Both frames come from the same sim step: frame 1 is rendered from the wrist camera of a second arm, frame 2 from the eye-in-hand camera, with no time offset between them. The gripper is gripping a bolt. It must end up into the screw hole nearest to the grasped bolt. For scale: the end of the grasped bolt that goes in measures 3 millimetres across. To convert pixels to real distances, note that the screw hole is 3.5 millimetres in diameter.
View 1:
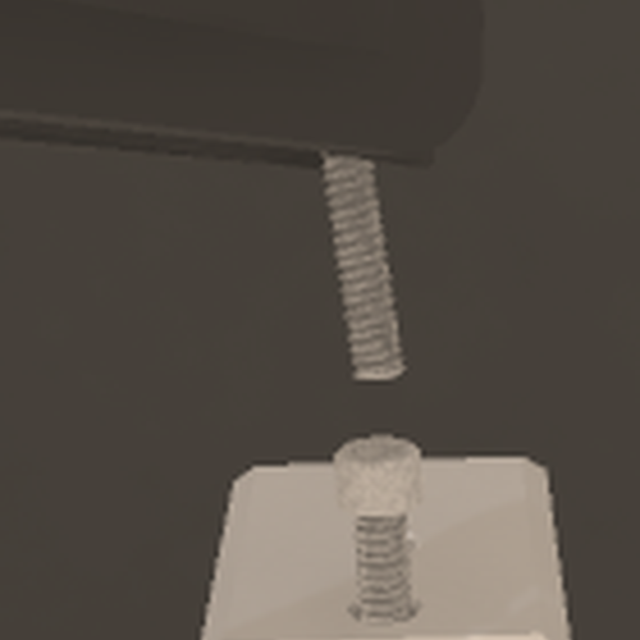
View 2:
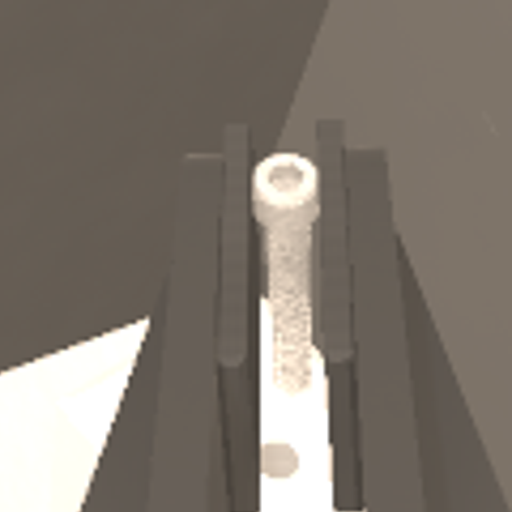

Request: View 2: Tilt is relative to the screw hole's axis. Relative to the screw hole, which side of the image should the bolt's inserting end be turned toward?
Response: Left
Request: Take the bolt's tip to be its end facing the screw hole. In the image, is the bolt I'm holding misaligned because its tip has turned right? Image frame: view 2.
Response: Yes
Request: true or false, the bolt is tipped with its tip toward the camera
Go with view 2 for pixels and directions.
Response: false
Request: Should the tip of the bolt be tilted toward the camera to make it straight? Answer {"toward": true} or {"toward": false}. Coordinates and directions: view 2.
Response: {"toward": true}
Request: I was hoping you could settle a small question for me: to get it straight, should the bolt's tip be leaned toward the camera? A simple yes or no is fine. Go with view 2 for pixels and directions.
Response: Yes
